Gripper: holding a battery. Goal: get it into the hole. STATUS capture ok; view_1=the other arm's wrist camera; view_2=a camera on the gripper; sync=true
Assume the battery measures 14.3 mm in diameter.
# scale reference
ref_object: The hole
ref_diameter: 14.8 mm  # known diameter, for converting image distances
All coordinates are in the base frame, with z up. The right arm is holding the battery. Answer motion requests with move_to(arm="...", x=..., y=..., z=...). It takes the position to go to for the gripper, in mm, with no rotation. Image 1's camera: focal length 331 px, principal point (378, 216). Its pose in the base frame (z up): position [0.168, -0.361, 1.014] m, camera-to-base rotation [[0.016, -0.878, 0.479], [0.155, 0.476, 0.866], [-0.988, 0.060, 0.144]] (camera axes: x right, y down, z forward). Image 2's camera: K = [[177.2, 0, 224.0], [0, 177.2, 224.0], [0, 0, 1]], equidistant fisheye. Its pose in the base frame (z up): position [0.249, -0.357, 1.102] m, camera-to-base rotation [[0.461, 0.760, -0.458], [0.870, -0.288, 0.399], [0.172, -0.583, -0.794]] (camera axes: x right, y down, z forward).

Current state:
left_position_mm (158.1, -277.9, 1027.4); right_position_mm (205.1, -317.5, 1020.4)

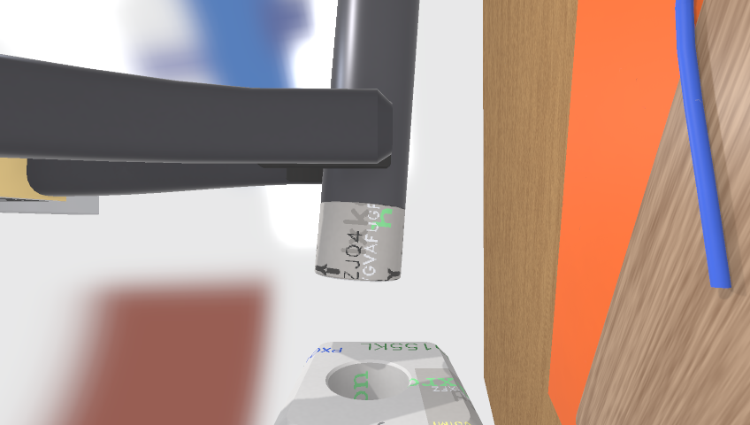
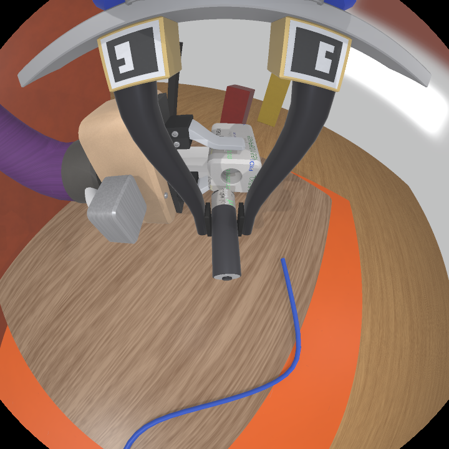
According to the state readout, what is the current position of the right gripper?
(205.1, -317.5, 1020.4)

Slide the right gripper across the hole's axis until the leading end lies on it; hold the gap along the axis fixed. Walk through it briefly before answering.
Now at (205.1, -317.5, 1020.4)
Move by (2.7, 5.3, -0.8)
x: 205.1 + 2.7 = 207.8
y: -317.5 + 5.3 = -312.2
z: 1020.4 - 0.8 = 1019.6
Final answer: move_to(arm="right", x=207.8, y=-312.2, z=1019.6)

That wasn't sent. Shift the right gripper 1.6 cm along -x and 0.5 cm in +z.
move_to(arm="right", x=189.1, y=-317.5, z=1025.4)
